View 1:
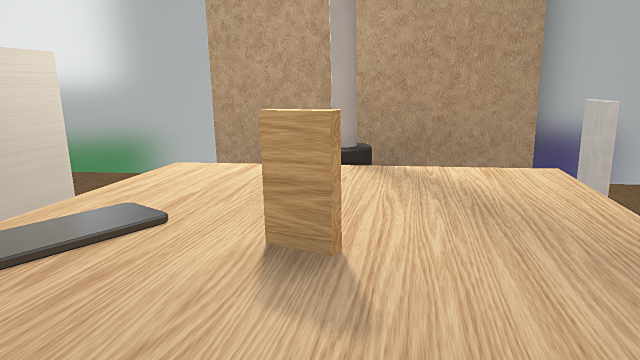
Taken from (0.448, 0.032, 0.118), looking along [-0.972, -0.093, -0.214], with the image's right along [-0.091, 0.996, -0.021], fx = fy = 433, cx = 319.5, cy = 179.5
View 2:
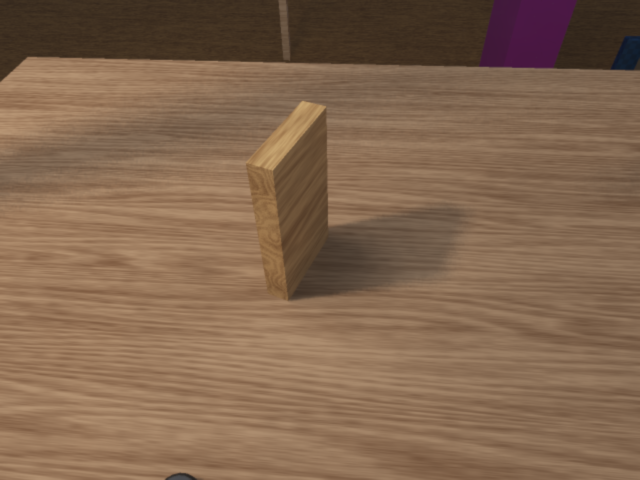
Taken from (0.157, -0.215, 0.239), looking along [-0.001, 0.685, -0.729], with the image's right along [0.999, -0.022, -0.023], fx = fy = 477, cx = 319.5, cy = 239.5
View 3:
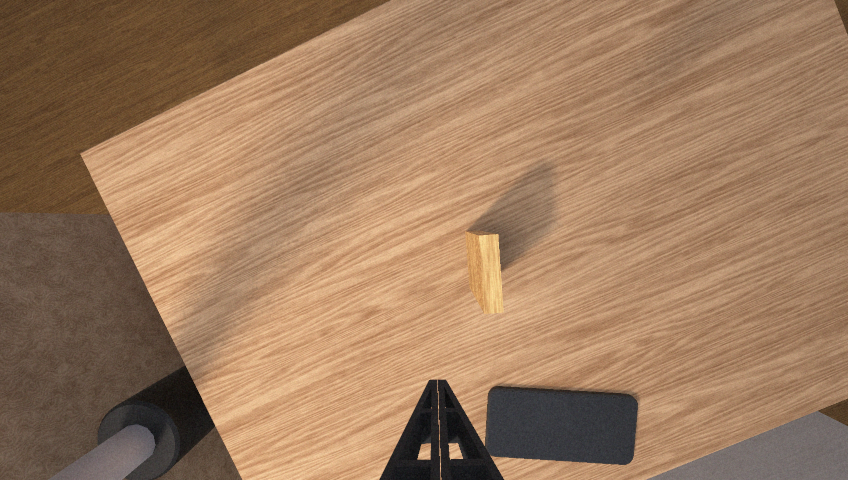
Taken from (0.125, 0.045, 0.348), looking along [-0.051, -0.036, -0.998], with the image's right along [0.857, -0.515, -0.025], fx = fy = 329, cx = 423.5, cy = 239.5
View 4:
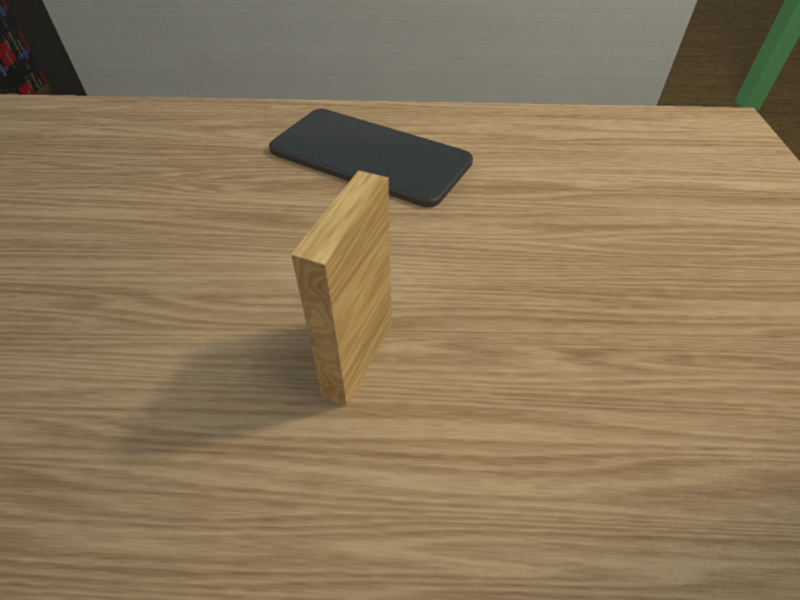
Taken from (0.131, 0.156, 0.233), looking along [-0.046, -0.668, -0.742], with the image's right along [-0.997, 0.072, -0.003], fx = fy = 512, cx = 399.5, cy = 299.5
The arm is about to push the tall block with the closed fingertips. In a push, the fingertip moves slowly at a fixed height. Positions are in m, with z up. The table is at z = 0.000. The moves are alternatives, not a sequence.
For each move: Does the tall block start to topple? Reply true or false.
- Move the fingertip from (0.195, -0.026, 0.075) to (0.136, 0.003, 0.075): true
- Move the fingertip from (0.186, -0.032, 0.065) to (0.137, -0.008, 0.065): true
